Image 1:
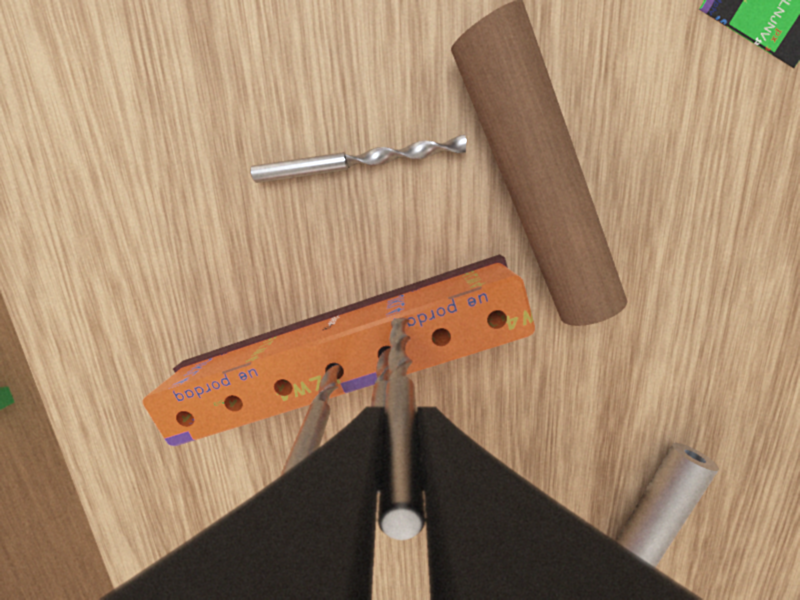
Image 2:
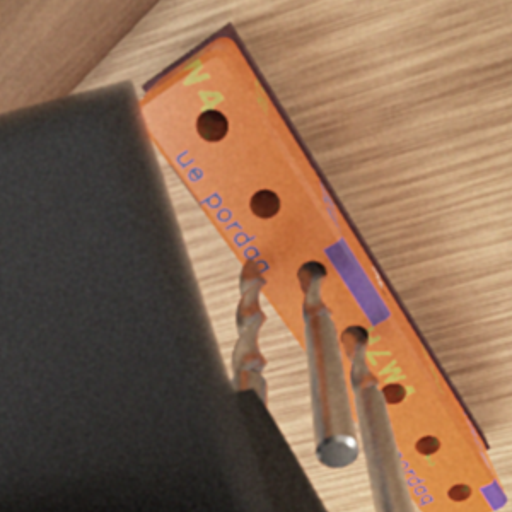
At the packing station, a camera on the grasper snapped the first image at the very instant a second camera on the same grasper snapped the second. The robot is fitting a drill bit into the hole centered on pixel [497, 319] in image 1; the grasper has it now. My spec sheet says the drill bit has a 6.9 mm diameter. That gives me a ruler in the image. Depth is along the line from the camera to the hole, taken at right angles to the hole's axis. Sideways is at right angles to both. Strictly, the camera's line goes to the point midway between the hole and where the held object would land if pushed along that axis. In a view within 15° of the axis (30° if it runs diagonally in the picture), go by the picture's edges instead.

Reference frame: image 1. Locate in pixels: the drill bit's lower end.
[400, 321]
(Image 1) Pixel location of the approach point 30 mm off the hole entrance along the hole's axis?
[522, 352]
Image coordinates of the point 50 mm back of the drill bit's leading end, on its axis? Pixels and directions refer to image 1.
[400, 391]
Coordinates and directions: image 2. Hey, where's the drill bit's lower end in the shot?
[253, 270]
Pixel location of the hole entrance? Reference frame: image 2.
[212, 125]
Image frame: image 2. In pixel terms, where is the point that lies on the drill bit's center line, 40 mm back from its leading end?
[249, 359]
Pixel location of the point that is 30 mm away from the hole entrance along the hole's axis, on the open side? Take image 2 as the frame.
[199, 163]
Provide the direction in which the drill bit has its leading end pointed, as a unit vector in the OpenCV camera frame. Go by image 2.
[0.01, -0.47, 0.88]
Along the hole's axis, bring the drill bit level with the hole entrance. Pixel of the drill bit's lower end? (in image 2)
[253, 268]
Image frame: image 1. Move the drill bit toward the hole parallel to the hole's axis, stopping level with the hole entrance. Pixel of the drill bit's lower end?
[400, 320]
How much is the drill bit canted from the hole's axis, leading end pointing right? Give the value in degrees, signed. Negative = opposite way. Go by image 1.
0
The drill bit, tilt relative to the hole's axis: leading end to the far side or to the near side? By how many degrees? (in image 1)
0°
